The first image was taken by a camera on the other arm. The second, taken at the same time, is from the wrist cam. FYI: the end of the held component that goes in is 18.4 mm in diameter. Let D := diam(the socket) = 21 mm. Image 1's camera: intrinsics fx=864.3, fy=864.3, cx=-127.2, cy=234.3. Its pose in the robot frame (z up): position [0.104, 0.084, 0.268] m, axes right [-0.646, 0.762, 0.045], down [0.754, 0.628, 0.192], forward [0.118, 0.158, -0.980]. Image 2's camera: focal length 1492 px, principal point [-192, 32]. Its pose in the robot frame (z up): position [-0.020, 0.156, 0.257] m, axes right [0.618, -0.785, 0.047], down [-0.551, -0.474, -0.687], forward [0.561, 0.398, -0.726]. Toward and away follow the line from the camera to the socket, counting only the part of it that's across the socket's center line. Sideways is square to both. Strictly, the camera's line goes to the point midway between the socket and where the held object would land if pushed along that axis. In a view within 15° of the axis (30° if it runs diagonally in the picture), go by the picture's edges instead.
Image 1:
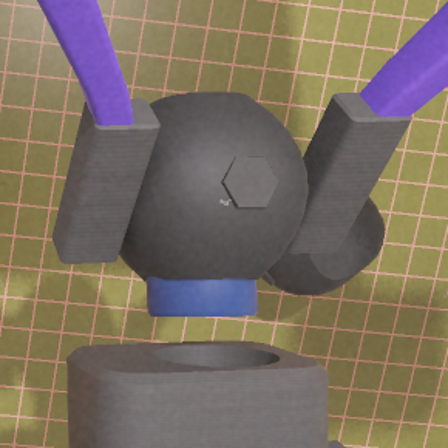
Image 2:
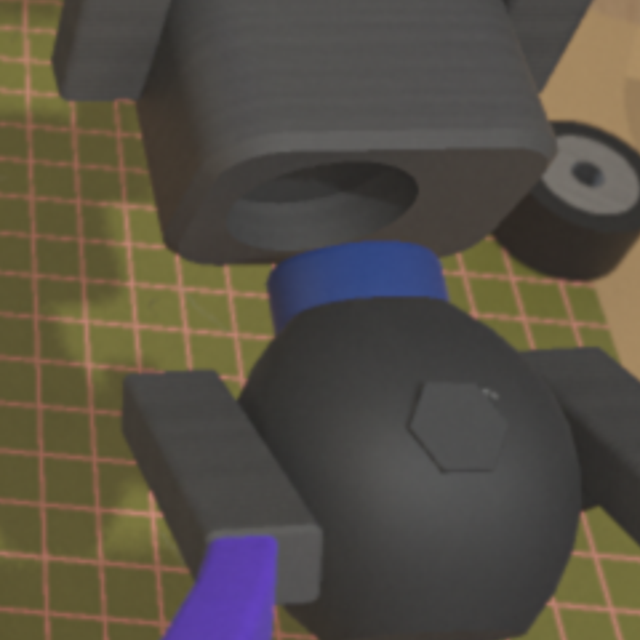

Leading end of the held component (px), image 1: [201, 316]
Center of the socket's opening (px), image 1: [214, 355]
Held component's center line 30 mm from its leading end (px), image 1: [194, 149]
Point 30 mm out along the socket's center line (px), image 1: [213, 186]
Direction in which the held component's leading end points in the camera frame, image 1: [0.01, 1.00, -0.08]
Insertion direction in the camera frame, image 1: [0.03, 1.00, 0.05]
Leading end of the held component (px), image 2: [350, 268]
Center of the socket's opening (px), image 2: [321, 208]
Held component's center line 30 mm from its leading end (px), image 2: [406, 553]
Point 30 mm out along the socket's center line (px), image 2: [393, 472]
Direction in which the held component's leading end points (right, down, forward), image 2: [-0.02, -0.89, 0.46]
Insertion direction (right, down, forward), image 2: [-0.05, -0.82, 0.57]
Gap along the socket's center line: 6.9 mm
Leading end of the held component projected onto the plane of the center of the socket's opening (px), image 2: [335, 211]
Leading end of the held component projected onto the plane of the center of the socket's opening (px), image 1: [201, 354]

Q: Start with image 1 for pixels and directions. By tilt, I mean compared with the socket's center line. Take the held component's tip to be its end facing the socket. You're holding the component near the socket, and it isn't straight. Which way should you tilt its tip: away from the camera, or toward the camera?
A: away

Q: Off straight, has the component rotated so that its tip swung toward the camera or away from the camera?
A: Toward the camera

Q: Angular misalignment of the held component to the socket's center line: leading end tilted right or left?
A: Right
